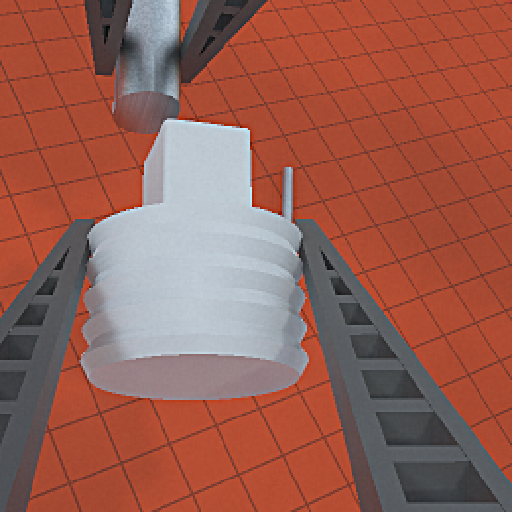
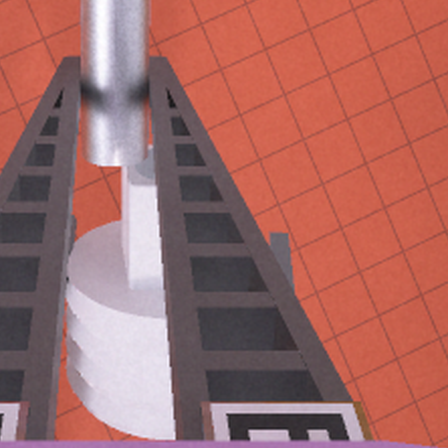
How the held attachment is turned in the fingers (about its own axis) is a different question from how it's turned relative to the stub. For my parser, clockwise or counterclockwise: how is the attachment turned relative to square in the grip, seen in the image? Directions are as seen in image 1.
clockwise
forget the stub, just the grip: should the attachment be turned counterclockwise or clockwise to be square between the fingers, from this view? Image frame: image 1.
counterclockwise
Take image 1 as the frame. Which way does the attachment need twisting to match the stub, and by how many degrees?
Counterclockwise, 4°
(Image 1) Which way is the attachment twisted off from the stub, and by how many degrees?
Clockwise, 4°
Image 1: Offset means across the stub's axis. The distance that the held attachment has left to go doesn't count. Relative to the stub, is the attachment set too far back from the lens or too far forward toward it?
Too far back from the lens, 7 mm.
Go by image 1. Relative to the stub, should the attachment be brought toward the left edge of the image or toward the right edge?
It should be brought toward the left edge.
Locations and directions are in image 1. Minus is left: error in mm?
11 mm
